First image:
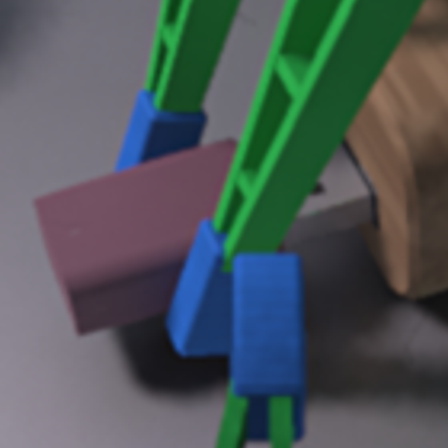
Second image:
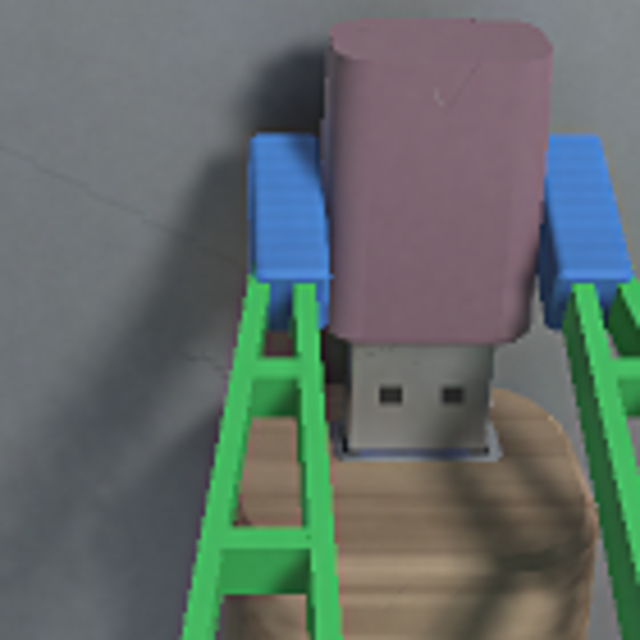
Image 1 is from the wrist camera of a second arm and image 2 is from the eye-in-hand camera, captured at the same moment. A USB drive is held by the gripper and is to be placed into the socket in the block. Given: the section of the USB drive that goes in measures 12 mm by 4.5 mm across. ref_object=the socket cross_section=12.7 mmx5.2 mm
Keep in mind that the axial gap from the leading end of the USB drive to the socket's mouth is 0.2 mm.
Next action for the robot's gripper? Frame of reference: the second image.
It's lined up and straight, so guide it straight in.
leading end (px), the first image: (354, 174)
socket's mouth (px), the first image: (356, 174)
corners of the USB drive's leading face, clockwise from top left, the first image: (335, 129), (373, 193), (374, 221), (336, 156)
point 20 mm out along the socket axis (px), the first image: (196, 224)
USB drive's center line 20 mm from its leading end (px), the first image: (194, 224)
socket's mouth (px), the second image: (413, 439)
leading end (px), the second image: (414, 438)
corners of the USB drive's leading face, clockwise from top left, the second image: (343, 424), (478, 424), (487, 452), (348, 452)
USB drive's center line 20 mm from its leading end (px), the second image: (427, 231)
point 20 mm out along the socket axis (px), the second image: (426, 233)
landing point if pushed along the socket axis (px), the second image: (414, 439)
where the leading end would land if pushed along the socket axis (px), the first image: (355, 174)
